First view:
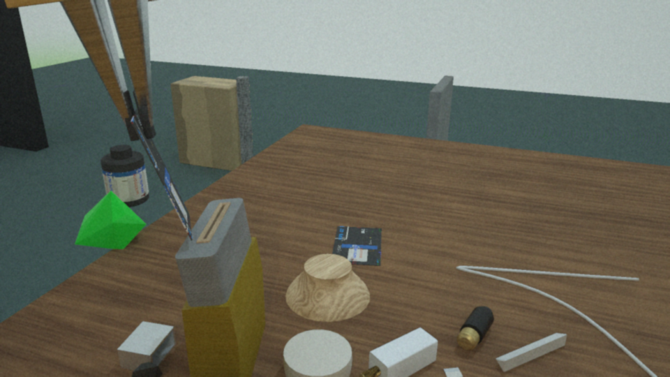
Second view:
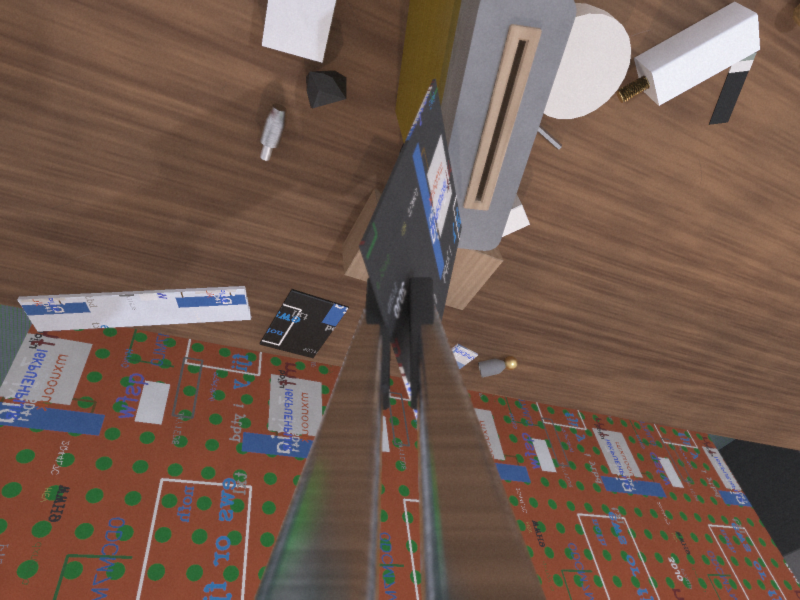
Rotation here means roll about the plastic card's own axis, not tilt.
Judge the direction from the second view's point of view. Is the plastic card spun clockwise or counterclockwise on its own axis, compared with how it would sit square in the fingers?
counterclockwise
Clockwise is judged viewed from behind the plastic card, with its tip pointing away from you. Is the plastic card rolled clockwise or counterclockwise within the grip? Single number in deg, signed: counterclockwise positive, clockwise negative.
13
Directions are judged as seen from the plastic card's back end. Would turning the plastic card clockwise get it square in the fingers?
yes
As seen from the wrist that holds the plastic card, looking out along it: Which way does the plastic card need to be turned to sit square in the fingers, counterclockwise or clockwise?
clockwise
